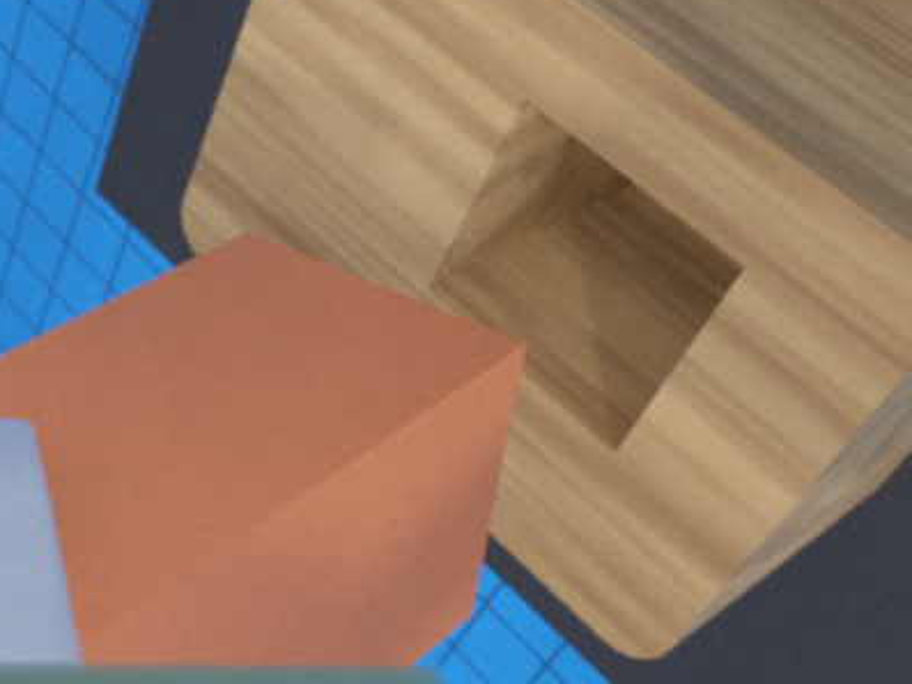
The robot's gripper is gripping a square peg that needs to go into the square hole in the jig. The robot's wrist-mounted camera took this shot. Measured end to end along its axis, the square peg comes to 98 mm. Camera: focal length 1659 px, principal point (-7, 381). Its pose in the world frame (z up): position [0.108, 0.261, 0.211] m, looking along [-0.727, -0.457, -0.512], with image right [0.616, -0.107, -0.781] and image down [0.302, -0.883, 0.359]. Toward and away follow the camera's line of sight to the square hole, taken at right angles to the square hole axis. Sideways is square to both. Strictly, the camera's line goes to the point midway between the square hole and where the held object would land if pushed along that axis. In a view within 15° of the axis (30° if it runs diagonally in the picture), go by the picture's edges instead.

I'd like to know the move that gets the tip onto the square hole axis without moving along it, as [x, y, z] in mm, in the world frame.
[-7.1, -3.0, 0.0]
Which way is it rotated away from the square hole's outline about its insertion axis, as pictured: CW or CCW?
CCW
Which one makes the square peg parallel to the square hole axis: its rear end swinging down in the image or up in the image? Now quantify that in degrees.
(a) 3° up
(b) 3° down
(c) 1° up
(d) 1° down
a
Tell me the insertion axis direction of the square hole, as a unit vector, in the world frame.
[0.00, 0.00, -1.00]
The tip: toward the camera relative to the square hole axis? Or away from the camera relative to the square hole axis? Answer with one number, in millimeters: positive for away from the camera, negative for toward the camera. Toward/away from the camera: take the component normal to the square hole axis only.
-7.4
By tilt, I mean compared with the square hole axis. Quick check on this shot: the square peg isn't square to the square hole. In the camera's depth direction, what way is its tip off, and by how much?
Away from the camera, 6°
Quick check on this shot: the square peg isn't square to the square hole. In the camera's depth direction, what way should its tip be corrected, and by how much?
Toward the camera, 6°
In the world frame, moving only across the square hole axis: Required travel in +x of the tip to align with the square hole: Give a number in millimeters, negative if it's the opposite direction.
-7.1
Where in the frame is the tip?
(358, 422)
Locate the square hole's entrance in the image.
(571, 279)
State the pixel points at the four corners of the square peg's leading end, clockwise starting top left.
(247, 231), (526, 343), (471, 615), (223, 485)
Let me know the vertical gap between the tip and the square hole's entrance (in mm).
43.3 mm
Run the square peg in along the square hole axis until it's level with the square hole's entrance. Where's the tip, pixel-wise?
(630, 270)
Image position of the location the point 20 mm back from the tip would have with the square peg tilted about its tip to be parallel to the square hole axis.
(204, 507)
